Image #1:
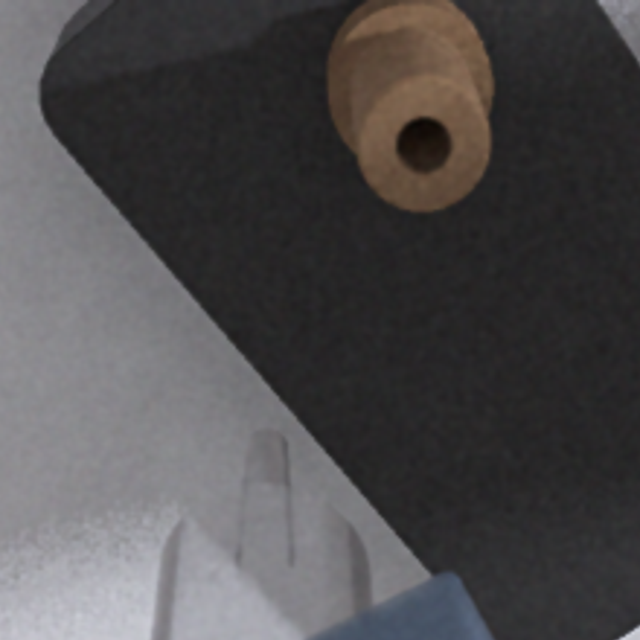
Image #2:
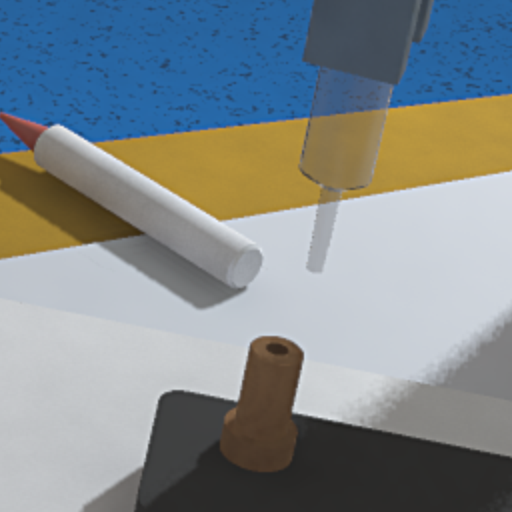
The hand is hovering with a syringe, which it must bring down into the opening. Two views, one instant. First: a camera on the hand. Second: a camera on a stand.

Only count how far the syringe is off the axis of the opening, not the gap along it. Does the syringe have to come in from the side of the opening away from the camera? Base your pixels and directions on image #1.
Yes
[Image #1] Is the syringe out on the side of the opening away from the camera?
Yes
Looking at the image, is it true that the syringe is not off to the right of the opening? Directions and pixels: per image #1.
Yes
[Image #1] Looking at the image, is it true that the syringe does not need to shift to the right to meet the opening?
No
